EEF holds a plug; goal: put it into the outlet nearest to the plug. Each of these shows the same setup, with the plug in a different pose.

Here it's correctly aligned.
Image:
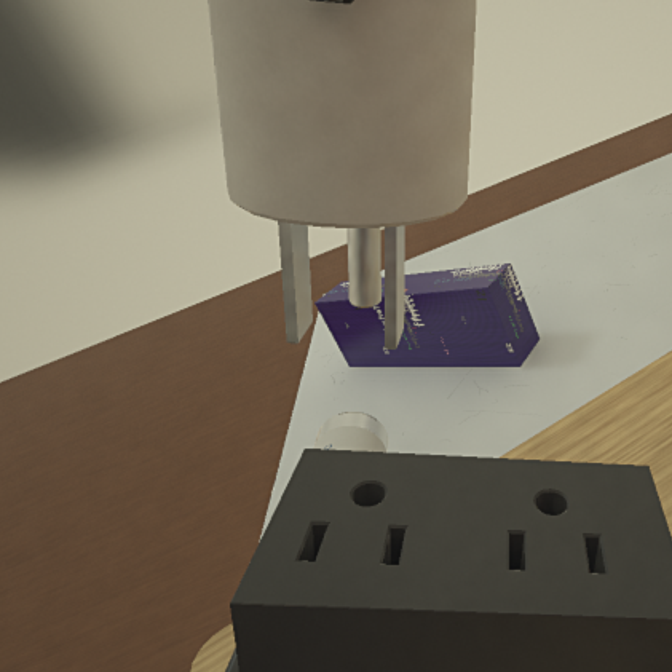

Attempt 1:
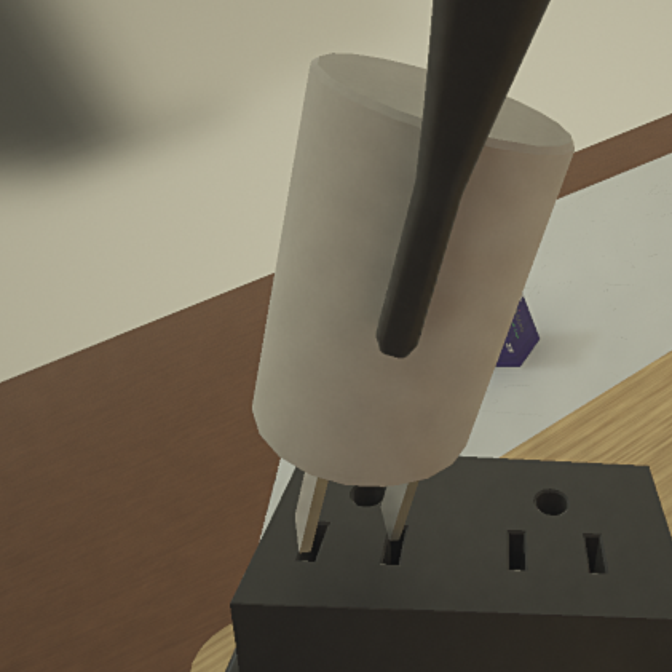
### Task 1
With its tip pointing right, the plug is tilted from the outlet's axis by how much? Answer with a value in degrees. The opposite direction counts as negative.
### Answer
-12

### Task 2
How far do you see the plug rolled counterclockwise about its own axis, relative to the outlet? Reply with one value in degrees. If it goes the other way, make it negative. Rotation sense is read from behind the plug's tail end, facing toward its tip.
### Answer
23
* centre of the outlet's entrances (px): [361, 518]
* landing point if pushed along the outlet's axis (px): [343, 541]

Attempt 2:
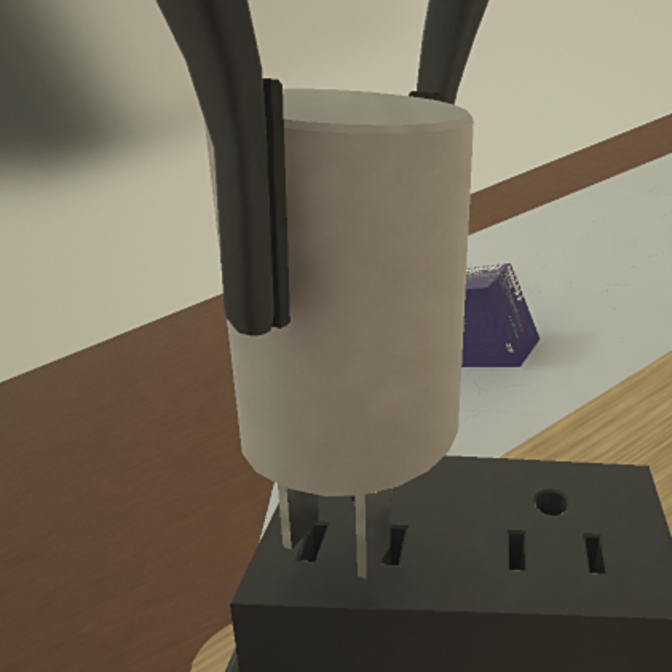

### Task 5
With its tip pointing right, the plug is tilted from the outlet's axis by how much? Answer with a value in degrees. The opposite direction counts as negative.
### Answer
0

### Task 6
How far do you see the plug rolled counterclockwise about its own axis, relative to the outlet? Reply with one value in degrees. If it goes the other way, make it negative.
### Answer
-21
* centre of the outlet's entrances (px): [361, 518]
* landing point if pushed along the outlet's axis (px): [357, 543]

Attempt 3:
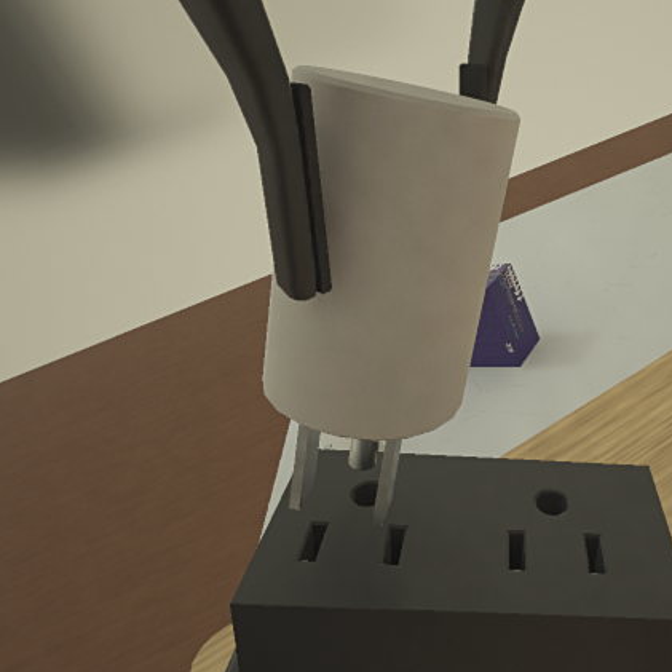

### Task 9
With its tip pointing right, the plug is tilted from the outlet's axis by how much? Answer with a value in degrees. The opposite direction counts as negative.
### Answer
-8

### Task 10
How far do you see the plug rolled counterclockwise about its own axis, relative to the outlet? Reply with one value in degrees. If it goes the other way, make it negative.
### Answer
-4
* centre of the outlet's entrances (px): [361, 518]
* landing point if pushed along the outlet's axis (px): [352, 512]

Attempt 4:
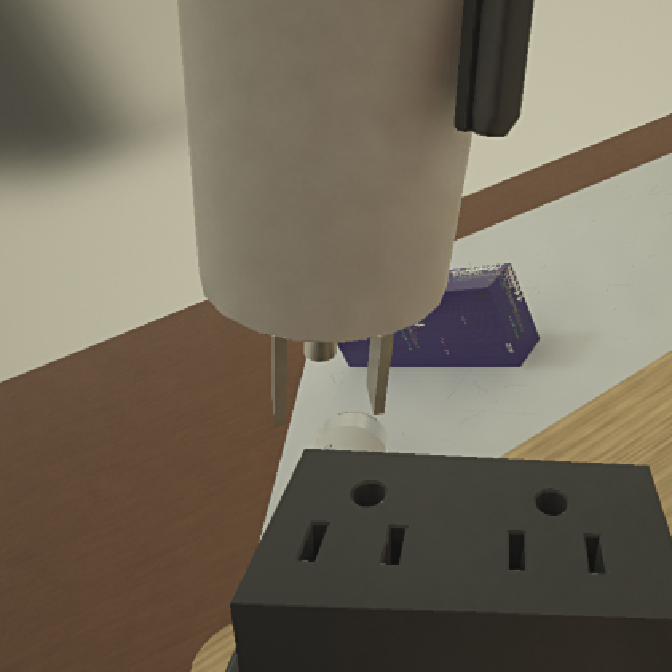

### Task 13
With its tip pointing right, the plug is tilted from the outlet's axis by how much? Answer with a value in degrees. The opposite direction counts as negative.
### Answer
-4

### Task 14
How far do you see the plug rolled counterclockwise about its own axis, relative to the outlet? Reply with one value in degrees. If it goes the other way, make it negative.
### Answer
21
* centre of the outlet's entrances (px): [361, 518]
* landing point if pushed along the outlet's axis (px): [331, 528]

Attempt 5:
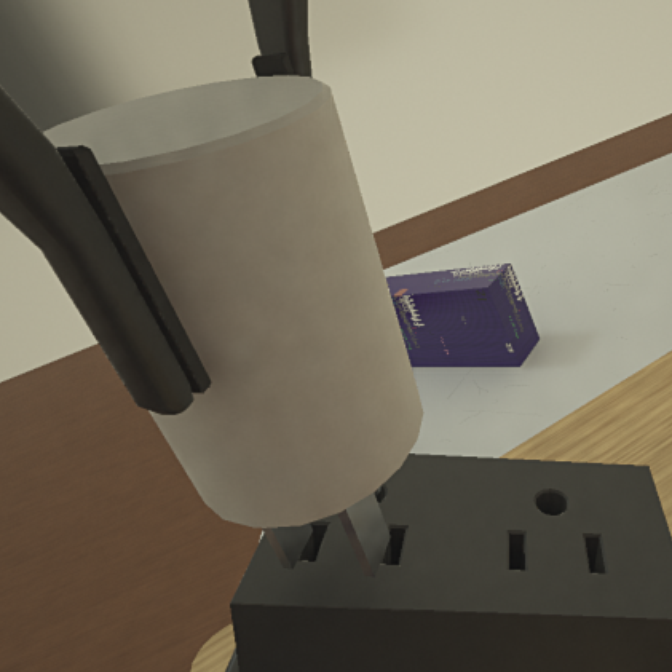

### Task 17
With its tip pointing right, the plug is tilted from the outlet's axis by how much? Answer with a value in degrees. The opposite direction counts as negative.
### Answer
14

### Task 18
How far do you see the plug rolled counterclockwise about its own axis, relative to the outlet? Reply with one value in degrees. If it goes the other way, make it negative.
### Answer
-11
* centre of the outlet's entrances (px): [361, 518]
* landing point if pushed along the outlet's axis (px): [353, 549]

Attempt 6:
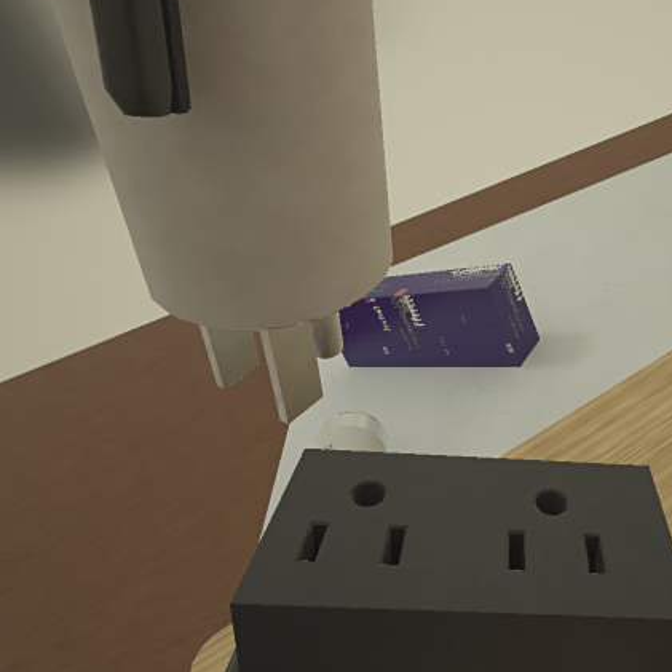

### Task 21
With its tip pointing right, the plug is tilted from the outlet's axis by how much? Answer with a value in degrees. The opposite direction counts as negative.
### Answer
5

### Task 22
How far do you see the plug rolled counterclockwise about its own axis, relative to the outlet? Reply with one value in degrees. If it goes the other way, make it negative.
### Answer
-30
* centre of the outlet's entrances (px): [361, 518]
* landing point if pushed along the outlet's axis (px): [308, 518]

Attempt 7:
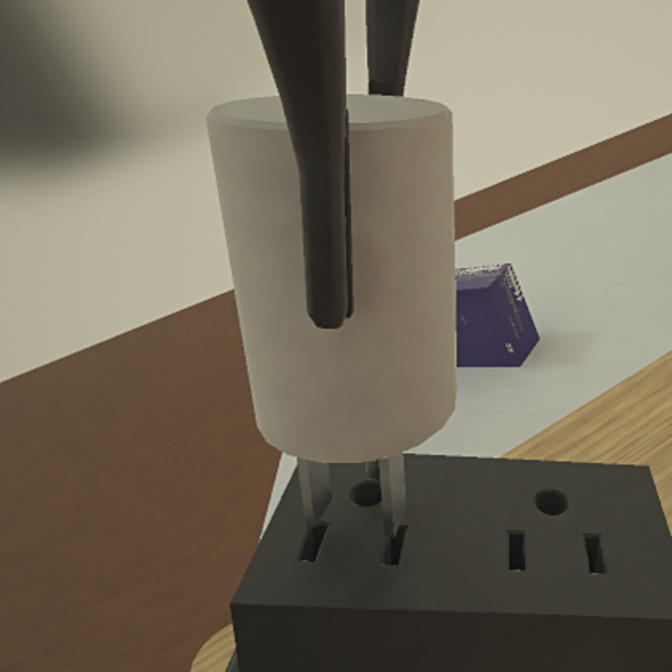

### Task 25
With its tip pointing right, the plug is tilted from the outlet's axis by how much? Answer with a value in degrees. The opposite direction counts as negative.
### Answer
3

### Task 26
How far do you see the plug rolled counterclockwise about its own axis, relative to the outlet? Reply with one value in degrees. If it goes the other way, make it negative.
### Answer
-8
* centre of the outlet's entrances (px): [361, 518]
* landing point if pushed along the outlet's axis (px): [369, 508]
